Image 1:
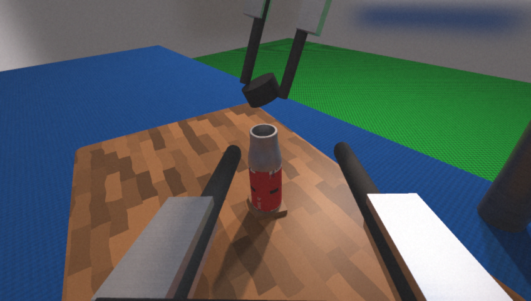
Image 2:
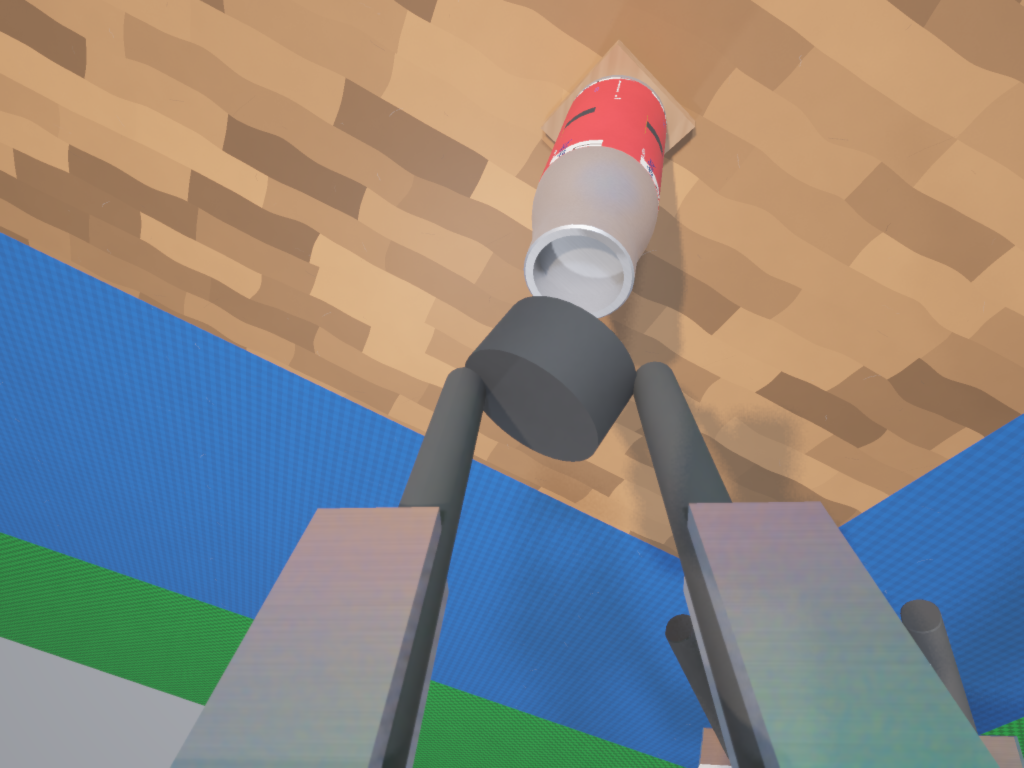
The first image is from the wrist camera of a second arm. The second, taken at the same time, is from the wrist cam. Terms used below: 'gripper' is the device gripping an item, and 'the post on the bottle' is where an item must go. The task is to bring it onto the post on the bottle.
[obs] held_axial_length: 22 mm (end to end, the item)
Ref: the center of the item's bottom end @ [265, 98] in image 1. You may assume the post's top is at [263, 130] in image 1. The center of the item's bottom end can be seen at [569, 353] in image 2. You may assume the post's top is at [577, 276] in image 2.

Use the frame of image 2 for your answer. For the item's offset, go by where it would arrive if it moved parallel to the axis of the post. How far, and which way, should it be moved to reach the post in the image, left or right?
3 mm left

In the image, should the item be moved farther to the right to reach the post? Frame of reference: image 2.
No

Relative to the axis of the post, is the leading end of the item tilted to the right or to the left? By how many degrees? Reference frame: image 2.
Right, 19.6°

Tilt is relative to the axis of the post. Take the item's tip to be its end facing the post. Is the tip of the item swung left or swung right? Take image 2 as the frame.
It's swung right.

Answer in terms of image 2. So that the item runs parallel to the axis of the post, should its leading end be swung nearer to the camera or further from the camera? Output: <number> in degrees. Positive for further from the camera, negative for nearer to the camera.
14.6

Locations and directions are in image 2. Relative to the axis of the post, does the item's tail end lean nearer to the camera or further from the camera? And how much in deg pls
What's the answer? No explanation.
Further, 14.6°

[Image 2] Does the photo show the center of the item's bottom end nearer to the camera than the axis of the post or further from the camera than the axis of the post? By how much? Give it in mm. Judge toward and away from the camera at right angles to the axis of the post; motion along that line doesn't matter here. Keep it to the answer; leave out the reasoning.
Nearer, 3 mm

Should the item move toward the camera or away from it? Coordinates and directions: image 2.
away

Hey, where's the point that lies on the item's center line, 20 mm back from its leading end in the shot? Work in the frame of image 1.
[258, 83]

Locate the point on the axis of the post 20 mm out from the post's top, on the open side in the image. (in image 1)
[262, 116]

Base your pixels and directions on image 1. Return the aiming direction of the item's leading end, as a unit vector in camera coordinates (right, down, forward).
[0.43, 0.76, 0.49]

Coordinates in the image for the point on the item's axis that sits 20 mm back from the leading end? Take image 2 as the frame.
[531, 404]

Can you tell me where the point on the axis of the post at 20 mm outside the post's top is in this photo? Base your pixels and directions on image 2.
[568, 311]

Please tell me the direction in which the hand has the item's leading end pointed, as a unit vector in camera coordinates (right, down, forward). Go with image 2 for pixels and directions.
[0.55, -0.69, 0.48]

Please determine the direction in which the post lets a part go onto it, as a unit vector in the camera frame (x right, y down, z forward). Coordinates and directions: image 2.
[0.21, -0.65, 0.73]

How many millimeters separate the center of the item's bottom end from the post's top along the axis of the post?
44 mm

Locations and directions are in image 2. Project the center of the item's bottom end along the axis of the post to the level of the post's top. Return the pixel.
[589, 270]

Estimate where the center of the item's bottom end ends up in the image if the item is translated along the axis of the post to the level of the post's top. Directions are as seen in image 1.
[266, 130]

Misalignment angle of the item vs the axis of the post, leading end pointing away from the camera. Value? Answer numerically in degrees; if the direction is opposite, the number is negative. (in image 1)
-3.4

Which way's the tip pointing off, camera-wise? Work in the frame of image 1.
Toward the camera.
